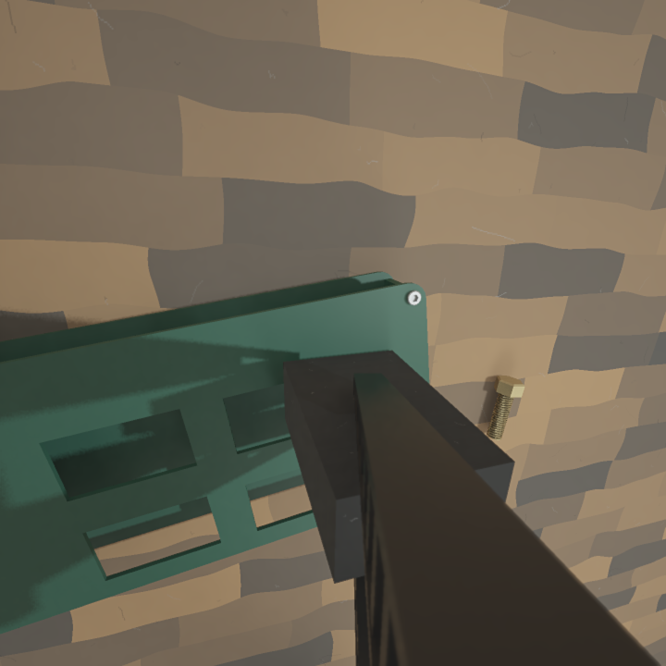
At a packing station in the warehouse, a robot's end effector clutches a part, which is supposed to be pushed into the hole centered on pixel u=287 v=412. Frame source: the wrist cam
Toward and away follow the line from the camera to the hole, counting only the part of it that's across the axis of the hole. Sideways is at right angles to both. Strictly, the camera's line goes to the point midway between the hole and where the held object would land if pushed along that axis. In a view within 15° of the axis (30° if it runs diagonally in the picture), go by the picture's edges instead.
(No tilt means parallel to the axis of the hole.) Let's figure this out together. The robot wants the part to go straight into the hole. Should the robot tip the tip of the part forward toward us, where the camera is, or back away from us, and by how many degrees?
Back away from us, 2 degrees.

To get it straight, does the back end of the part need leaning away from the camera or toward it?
Toward the camera

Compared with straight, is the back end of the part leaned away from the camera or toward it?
Away from the camera

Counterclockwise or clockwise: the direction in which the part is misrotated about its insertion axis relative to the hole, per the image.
clockwise

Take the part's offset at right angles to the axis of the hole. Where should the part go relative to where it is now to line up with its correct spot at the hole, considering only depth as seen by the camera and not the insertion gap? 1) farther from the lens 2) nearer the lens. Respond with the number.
1

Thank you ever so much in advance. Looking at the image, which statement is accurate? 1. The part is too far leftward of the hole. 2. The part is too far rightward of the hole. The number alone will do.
2
